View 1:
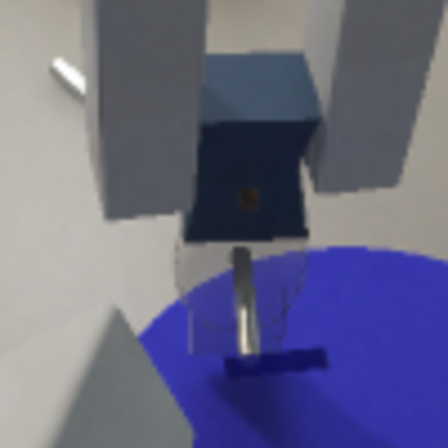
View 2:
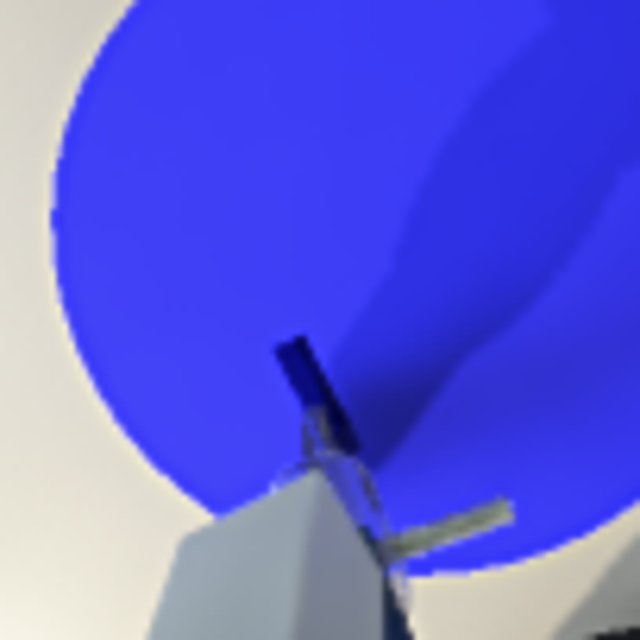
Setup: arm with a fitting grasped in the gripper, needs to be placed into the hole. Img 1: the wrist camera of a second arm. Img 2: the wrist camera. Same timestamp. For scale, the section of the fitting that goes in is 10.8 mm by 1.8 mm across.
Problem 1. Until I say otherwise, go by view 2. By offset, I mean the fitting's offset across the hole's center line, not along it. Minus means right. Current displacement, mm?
-2 mm
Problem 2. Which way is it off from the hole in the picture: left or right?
Right
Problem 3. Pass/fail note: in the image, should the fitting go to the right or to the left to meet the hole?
To the left
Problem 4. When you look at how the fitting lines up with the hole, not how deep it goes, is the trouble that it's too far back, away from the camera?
Yes
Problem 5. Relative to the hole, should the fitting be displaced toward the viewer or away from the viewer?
Toward the viewer
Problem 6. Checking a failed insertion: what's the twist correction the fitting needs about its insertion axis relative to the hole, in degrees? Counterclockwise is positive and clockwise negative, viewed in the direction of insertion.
5°
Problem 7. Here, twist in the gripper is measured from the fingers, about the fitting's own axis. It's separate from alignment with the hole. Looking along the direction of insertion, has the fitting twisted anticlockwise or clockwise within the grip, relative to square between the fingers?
clockwise
